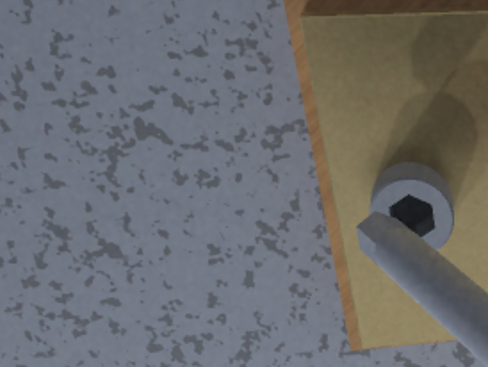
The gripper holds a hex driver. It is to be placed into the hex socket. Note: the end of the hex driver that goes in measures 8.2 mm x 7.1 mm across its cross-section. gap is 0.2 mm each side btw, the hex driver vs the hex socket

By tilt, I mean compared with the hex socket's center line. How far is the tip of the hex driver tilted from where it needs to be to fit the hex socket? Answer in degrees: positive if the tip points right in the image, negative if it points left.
-21°
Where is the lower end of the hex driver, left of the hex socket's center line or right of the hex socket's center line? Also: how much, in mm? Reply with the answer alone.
6 mm left
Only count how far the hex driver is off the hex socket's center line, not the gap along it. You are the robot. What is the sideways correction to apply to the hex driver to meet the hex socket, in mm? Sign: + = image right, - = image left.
+6 mm
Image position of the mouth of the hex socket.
(412, 217)
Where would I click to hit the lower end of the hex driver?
(377, 233)
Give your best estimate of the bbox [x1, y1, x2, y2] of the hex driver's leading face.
[358, 214, 396, 251]
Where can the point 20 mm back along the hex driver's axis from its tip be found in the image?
(421, 271)
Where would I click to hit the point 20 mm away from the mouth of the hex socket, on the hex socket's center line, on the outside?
(411, 252)
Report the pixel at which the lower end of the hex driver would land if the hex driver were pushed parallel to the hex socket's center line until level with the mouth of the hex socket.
(379, 218)
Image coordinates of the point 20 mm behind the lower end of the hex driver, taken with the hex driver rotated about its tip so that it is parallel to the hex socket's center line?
(373, 270)
